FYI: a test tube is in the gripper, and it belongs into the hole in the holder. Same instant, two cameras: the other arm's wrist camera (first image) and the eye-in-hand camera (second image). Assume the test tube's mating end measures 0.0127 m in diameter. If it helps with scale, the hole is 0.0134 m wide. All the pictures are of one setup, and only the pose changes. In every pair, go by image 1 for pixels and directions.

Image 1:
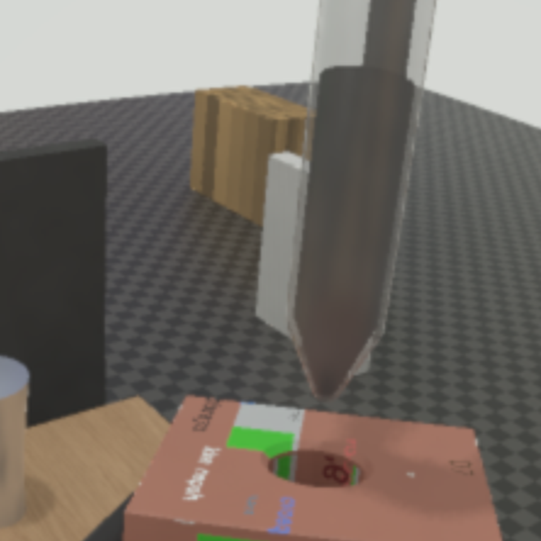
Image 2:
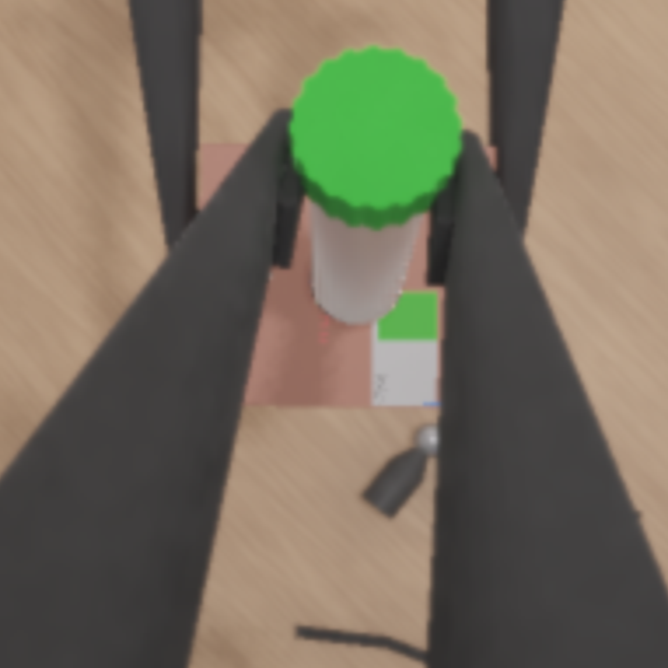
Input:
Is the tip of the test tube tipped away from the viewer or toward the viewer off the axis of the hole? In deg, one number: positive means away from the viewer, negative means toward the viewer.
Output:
16

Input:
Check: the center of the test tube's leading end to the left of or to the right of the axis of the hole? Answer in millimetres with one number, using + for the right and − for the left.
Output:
0.1

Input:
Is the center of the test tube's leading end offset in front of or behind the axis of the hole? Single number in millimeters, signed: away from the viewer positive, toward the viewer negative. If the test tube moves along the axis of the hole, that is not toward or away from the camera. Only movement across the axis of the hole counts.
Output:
1.6

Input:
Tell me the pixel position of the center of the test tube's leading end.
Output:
(325, 395)

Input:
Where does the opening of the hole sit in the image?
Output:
(317, 462)

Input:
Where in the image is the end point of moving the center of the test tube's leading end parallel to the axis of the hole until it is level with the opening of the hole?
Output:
(318, 457)

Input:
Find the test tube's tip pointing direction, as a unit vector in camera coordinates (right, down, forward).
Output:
[-0.10, 0.83, 0.55]

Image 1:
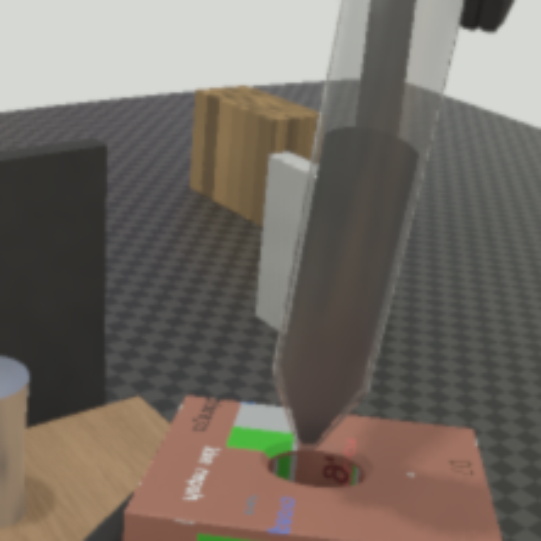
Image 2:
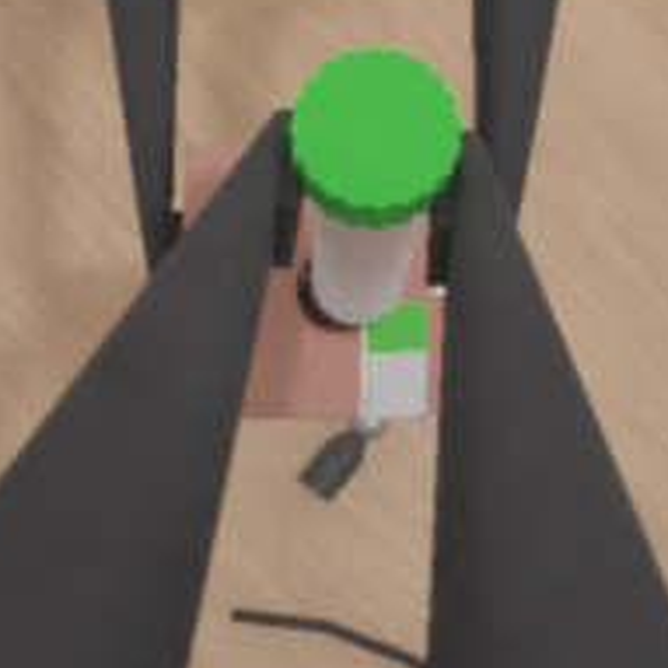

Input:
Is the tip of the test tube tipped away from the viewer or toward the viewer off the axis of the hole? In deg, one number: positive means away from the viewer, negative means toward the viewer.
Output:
18

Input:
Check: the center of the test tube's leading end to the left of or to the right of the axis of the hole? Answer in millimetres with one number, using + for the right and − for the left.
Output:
-1.7

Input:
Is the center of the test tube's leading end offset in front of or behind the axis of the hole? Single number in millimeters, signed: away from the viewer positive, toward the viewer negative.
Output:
0.6

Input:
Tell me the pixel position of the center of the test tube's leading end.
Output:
(306, 443)

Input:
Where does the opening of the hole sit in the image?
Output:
(317, 462)

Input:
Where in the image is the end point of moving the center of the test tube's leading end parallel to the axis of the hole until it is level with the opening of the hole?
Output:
(304, 459)

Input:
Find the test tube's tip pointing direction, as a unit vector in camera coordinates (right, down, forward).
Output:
[-0.17, 0.80, 0.57]
